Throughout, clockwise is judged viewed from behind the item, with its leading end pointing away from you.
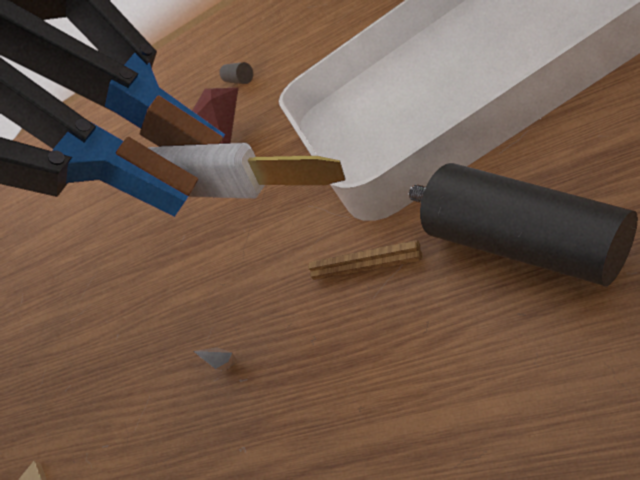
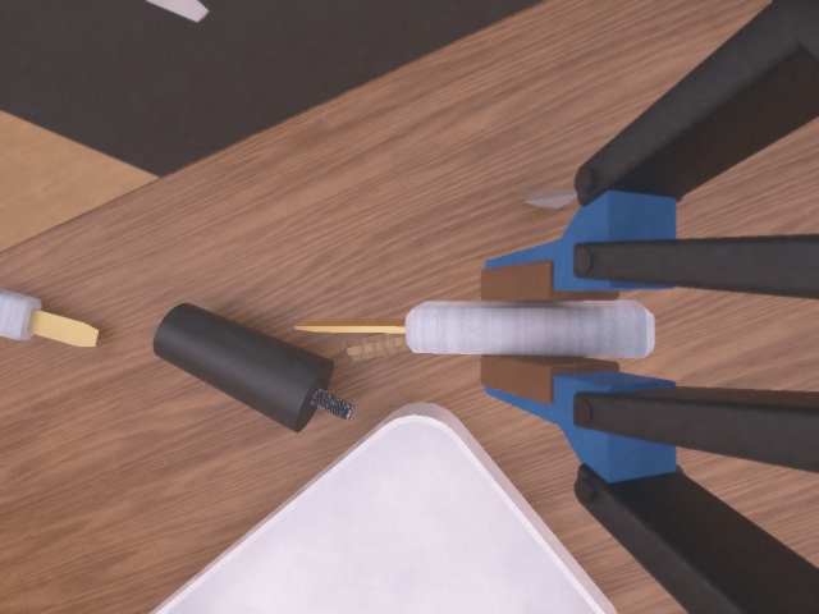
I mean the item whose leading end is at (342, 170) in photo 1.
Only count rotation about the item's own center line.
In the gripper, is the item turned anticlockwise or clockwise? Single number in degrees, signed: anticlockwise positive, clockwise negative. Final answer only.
8
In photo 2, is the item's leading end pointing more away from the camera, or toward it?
away
